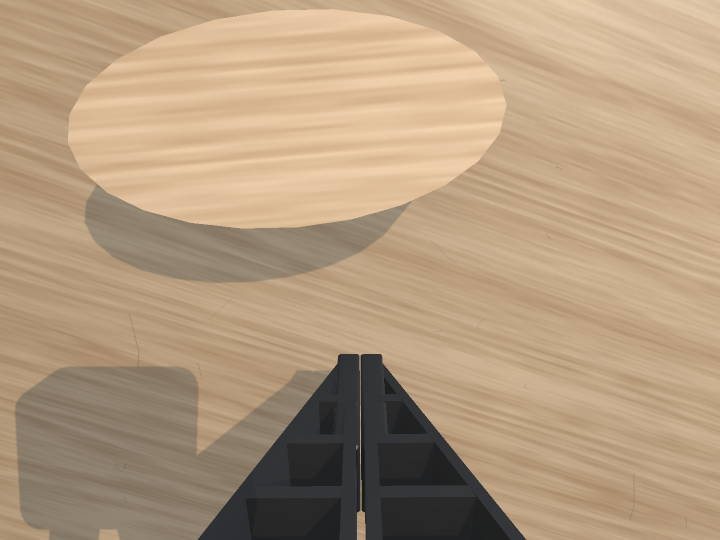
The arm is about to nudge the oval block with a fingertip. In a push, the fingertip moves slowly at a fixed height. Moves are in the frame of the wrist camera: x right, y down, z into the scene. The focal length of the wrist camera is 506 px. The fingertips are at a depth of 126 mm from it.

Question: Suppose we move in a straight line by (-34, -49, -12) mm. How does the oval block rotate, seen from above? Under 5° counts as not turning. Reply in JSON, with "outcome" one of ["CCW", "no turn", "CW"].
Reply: {"outcome": "CW"}

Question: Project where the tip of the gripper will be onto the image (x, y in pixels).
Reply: (210, 178)
